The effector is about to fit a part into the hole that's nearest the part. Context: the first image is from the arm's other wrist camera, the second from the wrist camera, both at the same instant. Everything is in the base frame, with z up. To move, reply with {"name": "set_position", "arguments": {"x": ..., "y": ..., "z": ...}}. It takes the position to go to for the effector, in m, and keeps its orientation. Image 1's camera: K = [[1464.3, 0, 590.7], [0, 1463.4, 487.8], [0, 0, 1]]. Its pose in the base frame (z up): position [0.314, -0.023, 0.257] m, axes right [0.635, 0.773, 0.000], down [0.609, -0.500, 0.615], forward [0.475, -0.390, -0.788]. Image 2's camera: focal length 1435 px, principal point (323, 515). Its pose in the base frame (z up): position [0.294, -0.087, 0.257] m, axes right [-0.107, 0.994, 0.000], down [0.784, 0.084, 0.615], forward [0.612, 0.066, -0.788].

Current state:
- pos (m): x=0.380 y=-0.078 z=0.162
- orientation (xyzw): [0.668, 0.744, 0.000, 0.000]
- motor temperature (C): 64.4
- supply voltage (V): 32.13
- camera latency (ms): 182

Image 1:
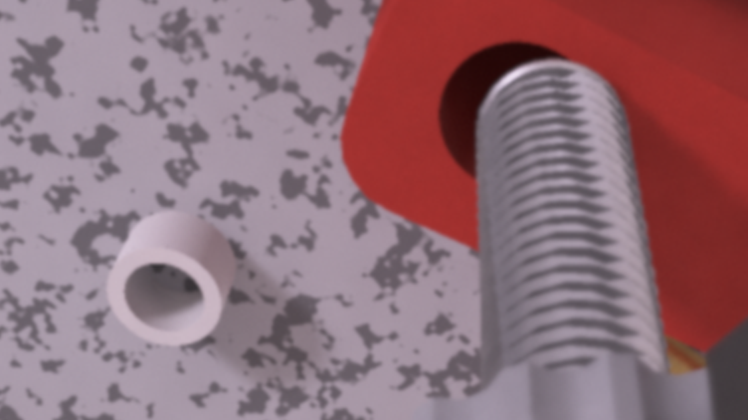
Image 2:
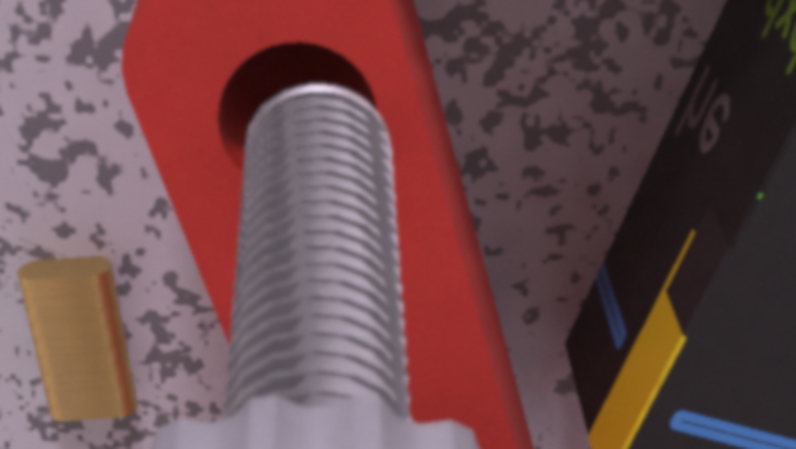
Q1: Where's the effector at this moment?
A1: x=0.380 y=-0.078 z=0.162

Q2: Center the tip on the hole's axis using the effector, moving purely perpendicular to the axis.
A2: {"name": "set_position", "arguments": {"x": 0.377, "y": -0.081, "z": 0.162}}
